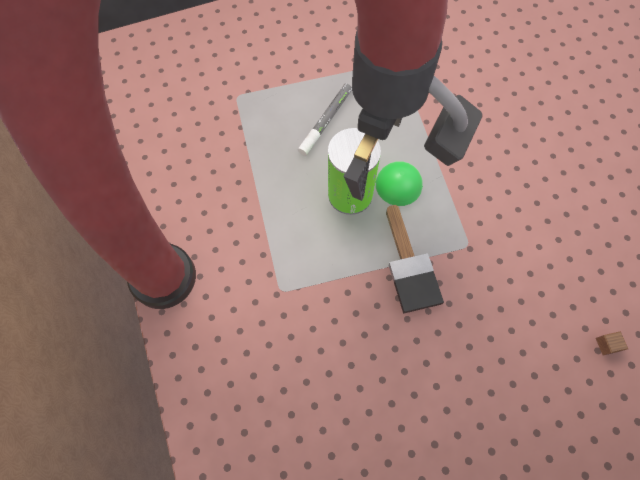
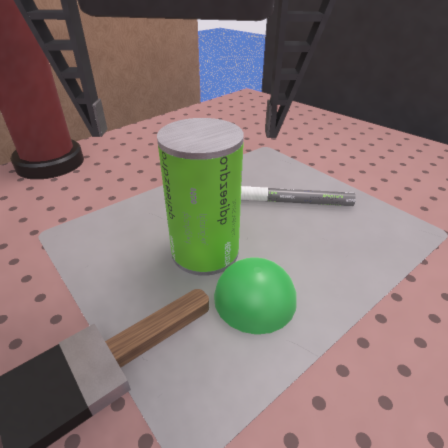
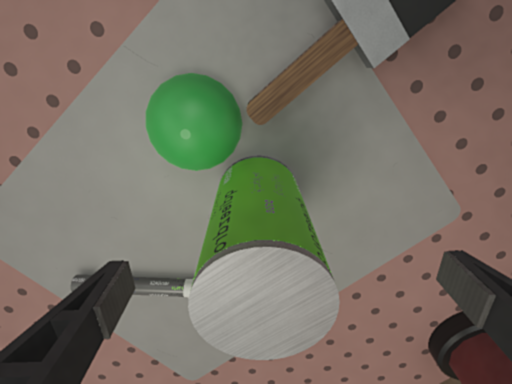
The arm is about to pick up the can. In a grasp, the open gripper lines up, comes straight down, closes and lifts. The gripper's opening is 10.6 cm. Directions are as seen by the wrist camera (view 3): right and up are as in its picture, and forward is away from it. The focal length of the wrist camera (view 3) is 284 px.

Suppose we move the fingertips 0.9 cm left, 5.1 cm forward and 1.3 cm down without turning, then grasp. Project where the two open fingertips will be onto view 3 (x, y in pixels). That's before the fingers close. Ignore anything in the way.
[157, 271] and [360, 265]

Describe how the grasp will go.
It's held firmly, and lifts cleanly.

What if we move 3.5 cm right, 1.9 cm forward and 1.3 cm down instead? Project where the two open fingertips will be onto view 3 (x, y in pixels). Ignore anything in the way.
[237, 291] and [494, 283]

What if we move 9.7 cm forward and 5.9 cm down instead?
[194, 319] and [348, 314]

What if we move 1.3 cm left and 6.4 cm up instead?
[95, 88] and [401, 79]

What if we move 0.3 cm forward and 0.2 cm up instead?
[135, 267] and [434, 258]

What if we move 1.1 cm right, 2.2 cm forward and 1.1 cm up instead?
[181, 232] and [430, 225]

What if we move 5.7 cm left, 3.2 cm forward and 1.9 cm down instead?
[38, 295] and [270, 288]

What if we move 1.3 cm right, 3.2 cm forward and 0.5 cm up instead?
[191, 242] and [422, 235]
